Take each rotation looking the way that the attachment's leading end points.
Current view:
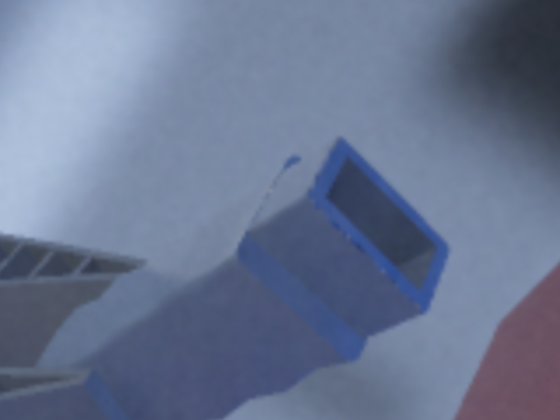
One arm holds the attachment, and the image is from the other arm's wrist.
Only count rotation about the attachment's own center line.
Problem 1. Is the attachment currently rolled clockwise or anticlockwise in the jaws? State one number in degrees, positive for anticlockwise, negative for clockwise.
-6

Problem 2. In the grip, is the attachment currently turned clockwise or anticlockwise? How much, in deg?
6 degrees clockwise
